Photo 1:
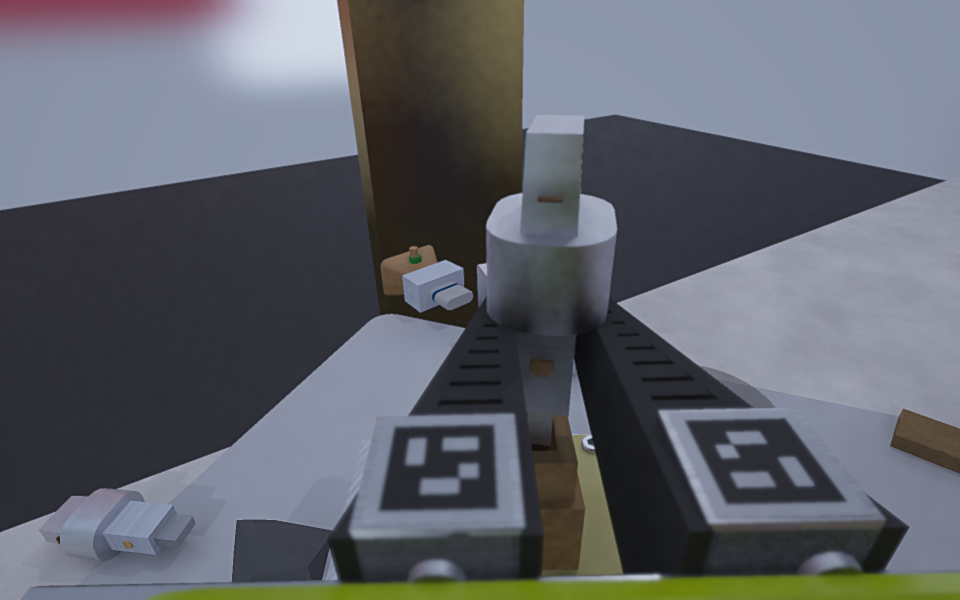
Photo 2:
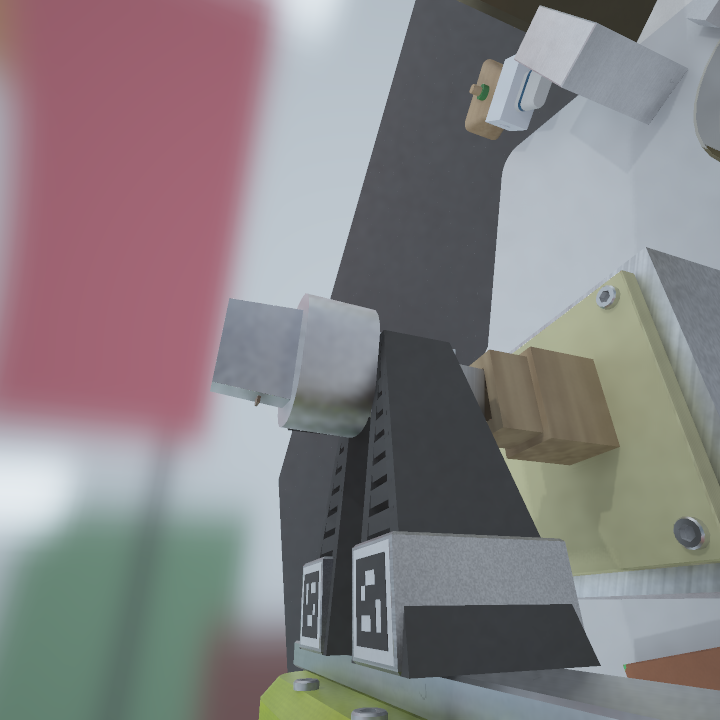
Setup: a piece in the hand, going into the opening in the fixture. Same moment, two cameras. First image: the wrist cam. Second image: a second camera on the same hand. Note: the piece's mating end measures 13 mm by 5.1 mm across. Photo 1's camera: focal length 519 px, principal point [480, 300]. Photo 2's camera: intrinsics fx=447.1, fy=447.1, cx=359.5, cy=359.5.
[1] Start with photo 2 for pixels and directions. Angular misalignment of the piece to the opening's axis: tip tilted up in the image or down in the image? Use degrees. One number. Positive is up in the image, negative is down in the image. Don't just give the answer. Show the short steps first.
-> Tip at [478, 396]
50 mm back along its center line: [287, 358]
If it were straight, that would be at [285, 366]
The difference has a component of 8.2 px up in the image
At about 4.5 px/mm, that's 8.2 / 4.5 = 1.8 mm
Its tail end leans asin(1.8 / 50) = 2° that way, so its tip points down in the image
Answer: -2
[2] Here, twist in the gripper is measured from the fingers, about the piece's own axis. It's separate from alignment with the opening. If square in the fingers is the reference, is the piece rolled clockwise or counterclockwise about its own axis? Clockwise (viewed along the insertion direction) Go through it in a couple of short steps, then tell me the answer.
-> Across its tip, its midline runs from [478, 373] to [478, 420]
Square in the fingers, that would run from [476, 375] to [481, 418]
So it's rolled about 11° clockwise
Answer: clockwise
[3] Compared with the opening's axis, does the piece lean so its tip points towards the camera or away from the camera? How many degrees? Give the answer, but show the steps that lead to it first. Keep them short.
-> Tip at [478, 396]
50 mm back along its center line: [287, 358]
If it were straight, that would be at [285, 366]
The difference has a component of 0.1 px away from the camera
At about 0.69 px/mm, that's 0.1 / 0.69 = 0.1 mm
Its tail end leans asin(0.1 / 50) = 0° that way
Answer: 0°
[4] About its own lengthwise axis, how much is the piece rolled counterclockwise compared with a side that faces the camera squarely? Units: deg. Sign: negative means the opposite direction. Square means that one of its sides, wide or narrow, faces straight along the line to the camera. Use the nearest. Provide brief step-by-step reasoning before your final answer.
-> Across its tip, its midline runs from [478, 373] to [478, 420]
Square to the camera, that would run from [483, 372] to [474, 420]
So it's rolled about 19° counterclockwise
Answer: 19
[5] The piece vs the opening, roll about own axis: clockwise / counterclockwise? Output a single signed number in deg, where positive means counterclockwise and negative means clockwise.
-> -11
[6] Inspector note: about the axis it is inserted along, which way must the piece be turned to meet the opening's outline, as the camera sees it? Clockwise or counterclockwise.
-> counterclockwise
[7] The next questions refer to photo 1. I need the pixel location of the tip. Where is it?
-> [540, 425]
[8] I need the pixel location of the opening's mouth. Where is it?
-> [540, 427]
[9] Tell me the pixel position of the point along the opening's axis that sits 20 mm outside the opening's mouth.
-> [543, 354]
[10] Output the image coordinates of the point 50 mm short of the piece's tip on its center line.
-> [552, 208]
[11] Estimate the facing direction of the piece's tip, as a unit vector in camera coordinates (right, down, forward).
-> [0.01, 0.89, 0.46]
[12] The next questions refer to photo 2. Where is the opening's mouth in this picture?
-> [480, 397]
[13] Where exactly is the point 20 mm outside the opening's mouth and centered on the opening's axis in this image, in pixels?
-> [410, 386]
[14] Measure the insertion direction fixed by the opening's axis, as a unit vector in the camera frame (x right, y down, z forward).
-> [0.94, 0.16, 0.31]
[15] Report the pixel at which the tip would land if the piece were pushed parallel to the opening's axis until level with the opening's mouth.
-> [480, 396]
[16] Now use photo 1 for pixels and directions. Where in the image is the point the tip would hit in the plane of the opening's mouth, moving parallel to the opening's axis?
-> [540, 427]
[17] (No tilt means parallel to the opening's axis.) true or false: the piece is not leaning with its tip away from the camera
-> true
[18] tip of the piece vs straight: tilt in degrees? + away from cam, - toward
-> -2°
